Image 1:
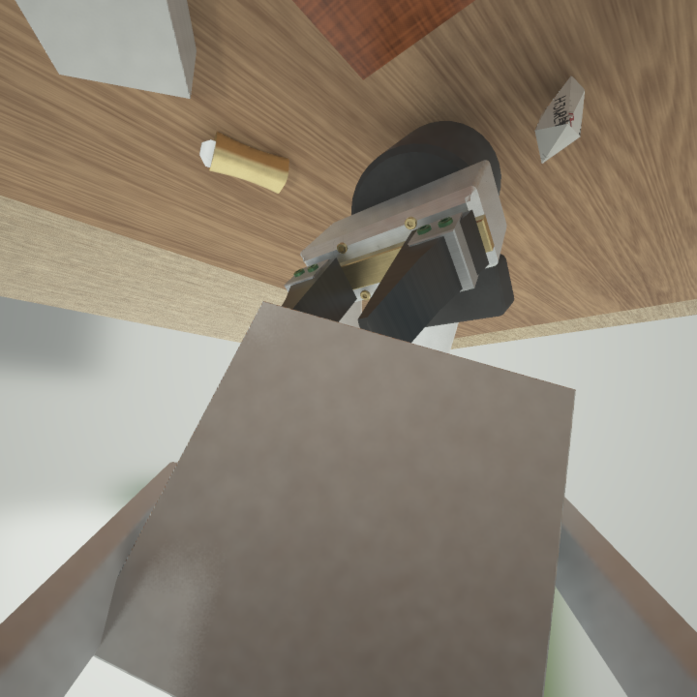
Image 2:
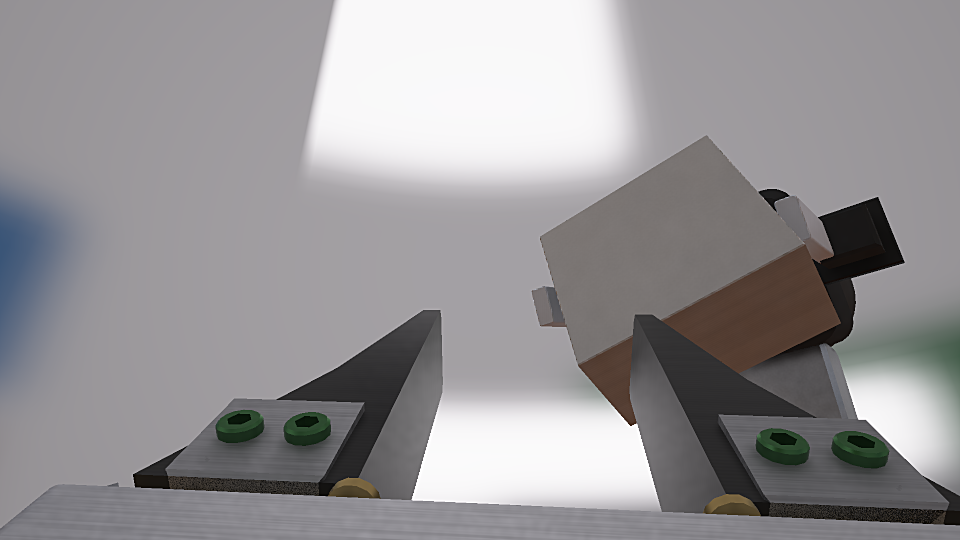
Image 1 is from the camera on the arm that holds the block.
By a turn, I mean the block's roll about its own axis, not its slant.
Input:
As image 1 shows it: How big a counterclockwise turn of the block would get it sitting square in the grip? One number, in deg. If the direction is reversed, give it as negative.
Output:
18
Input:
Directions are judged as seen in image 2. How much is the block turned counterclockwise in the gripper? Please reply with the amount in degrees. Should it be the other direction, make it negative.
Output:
18
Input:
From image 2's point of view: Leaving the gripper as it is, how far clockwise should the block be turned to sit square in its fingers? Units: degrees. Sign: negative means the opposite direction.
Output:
18
